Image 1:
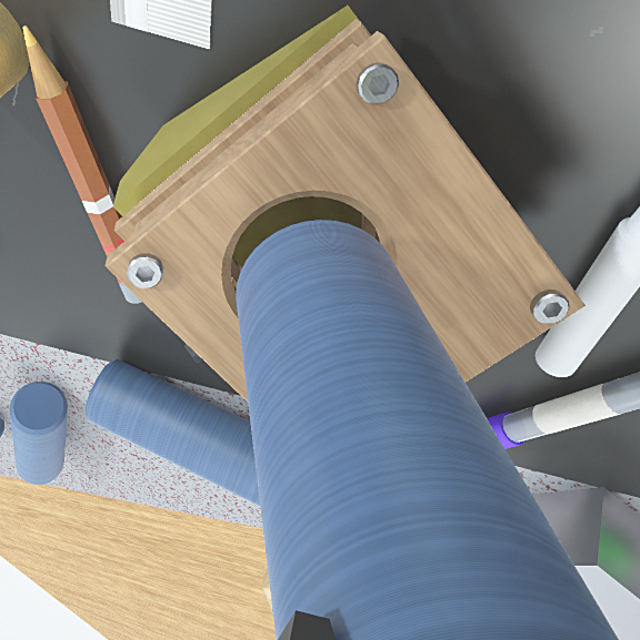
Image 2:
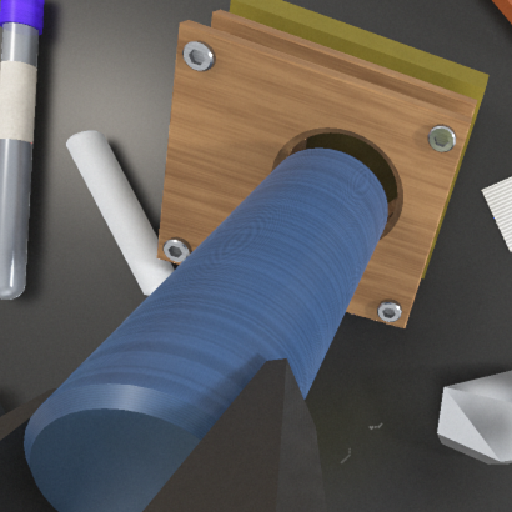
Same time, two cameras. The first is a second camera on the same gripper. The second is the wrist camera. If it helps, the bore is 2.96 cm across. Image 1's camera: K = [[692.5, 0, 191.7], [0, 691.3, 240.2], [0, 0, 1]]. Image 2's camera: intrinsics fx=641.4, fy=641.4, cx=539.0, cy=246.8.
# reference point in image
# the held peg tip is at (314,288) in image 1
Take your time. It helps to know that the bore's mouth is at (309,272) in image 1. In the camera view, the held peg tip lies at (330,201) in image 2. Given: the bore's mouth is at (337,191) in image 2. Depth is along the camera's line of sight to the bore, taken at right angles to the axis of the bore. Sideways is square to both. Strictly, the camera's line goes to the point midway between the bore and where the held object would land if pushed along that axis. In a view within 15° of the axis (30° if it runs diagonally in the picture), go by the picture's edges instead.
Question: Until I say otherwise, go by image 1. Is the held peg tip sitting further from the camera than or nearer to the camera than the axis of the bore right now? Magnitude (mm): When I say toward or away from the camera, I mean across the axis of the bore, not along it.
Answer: 0 mm
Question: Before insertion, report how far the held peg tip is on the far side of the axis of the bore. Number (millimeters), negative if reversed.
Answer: 0
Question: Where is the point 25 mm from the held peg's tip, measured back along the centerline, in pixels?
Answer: (341,368)
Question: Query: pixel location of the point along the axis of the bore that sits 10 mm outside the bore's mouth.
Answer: (317,298)
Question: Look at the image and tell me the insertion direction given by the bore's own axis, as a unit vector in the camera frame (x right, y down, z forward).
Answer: [0.00, -0.41, 0.91]
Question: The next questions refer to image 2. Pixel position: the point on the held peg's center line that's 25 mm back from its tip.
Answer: (297,249)
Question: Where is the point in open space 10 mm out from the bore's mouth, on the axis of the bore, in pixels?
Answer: (326,207)
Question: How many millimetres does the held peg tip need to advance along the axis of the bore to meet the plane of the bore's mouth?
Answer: 6 mm
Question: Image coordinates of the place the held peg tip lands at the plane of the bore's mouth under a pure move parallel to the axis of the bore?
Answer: (337,191)
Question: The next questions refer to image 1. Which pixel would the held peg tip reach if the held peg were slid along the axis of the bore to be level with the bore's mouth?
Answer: (309,272)
